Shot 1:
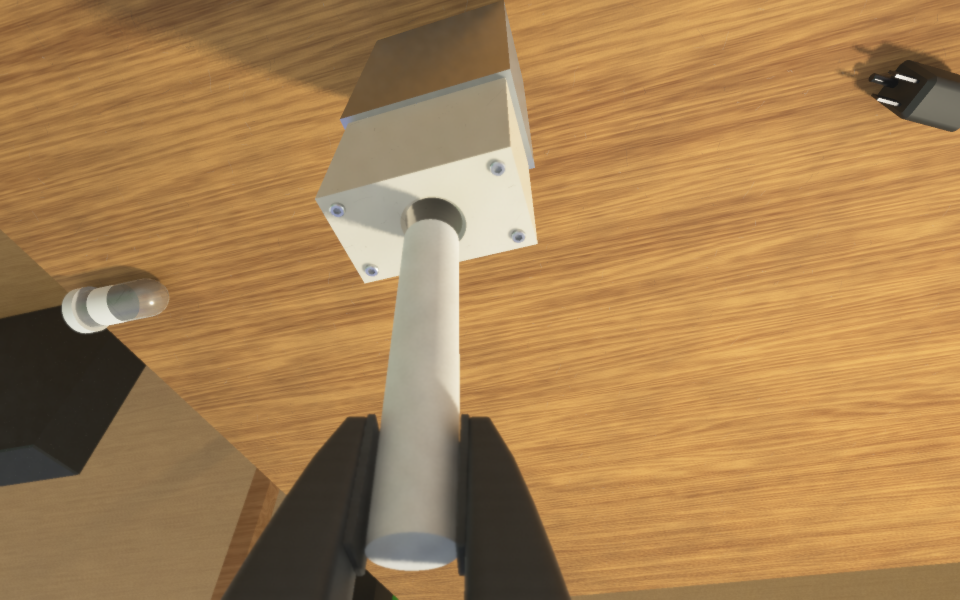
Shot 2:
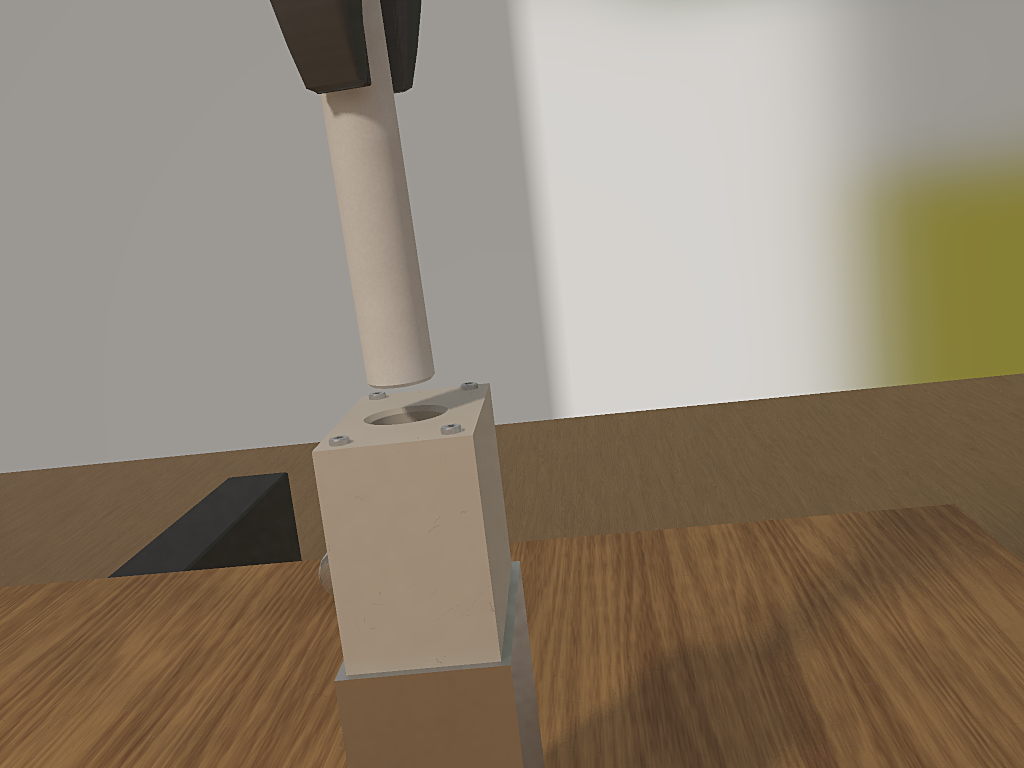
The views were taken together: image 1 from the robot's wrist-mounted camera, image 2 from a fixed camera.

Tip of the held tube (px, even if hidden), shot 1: [431, 240]
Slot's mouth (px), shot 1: [433, 224]
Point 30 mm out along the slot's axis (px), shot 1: [426, 283]
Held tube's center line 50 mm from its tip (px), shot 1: [424, 357]
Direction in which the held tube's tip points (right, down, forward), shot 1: [-0.04, -0.68, 0.73]
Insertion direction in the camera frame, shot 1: [0.00, -0.68, 0.73]
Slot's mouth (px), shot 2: [405, 414]
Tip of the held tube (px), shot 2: [401, 381]
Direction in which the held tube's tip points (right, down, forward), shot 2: [0.13, 0.97, 0.22]
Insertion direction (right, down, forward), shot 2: [0.11, 0.98, 0.18]
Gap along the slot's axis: 9.0 mm
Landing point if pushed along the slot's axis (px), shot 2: [406, 414]
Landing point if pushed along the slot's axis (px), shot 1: [433, 224]
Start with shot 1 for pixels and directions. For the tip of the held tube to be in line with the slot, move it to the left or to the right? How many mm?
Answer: 0.0 mm
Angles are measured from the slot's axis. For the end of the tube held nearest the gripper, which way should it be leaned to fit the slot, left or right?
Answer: left
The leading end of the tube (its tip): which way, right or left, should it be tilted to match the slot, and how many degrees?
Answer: Right, 2.2°
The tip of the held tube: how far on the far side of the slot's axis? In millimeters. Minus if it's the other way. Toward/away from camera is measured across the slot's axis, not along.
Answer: -0.1
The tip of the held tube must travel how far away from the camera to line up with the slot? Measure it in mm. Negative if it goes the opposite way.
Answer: 0.1
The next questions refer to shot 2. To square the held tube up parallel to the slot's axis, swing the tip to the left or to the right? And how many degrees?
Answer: Left, 1.0°
